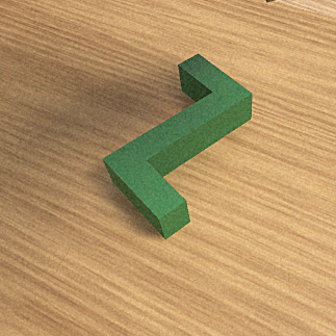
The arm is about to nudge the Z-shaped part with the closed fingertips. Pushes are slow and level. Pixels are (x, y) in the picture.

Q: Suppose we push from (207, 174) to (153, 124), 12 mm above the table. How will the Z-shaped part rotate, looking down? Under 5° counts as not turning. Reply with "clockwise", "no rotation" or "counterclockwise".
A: clockwise
